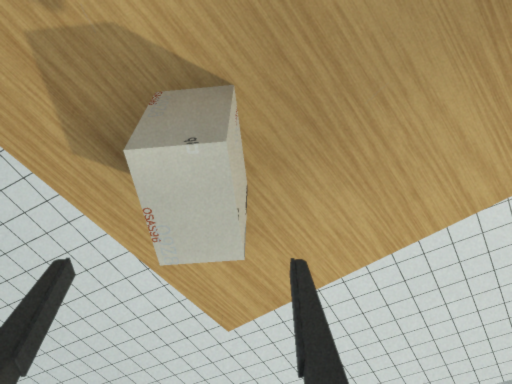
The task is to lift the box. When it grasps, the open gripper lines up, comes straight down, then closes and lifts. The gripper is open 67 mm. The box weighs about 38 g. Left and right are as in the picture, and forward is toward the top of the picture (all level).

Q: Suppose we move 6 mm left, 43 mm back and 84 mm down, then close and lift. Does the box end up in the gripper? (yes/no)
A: yes

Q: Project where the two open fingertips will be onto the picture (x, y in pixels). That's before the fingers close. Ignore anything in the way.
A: (139, 210) and (264, 210)

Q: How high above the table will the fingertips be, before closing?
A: 25 mm

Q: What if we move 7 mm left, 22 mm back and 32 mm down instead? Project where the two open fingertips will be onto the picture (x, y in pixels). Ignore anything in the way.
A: (99, 249) and (266, 249)

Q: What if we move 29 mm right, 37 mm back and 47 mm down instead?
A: (195, 252) and (343, 252)

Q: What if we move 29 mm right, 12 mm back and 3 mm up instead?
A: (168, 300) and (378, 300)

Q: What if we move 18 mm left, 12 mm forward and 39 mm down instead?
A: (53, 167) and (235, 167)
